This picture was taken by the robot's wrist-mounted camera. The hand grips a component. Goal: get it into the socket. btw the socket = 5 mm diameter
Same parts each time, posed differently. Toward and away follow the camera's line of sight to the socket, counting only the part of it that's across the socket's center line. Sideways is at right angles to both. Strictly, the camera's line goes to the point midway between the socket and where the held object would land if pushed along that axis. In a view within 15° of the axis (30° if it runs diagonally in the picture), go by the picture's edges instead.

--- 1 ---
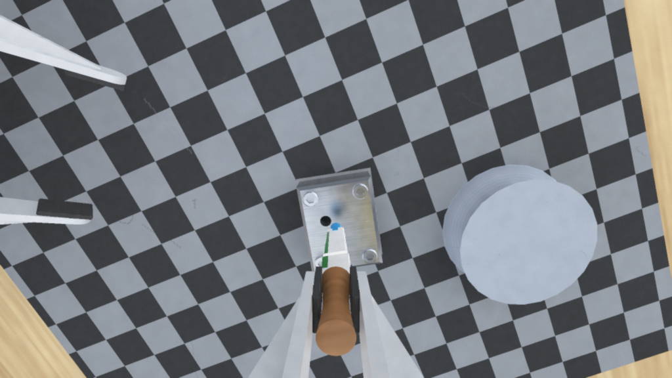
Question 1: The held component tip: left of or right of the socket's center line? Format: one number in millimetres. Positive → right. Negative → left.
+4.5
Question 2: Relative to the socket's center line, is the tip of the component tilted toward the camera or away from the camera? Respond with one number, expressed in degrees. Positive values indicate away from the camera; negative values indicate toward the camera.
0
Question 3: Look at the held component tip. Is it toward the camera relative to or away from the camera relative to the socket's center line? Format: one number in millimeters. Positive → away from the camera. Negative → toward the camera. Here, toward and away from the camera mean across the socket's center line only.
-0.9
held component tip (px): [335, 227]

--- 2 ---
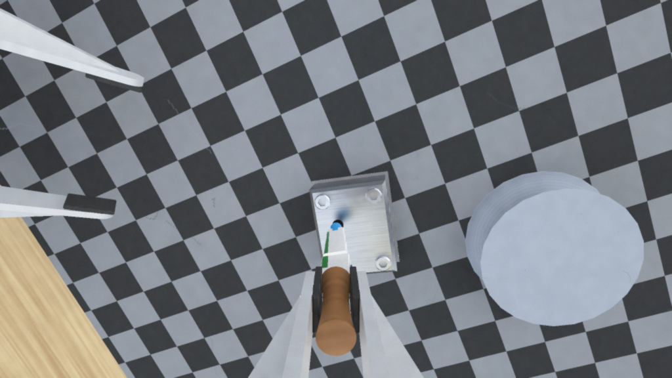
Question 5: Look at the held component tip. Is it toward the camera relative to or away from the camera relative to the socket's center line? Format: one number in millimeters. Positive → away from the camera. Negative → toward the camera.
-1.0
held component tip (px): [335, 227]

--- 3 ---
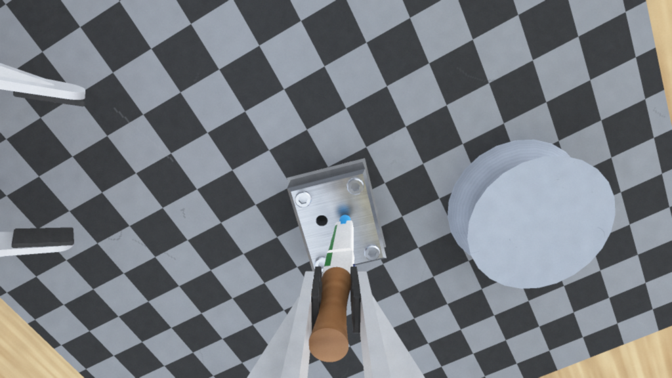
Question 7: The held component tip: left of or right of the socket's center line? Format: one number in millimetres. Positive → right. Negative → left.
+9.7
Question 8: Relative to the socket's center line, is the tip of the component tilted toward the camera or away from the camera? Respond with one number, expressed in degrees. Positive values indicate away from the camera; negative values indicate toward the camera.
0
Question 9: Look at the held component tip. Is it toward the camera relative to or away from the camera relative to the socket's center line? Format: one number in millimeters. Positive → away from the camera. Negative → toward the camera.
-1.1
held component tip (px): [345, 220]
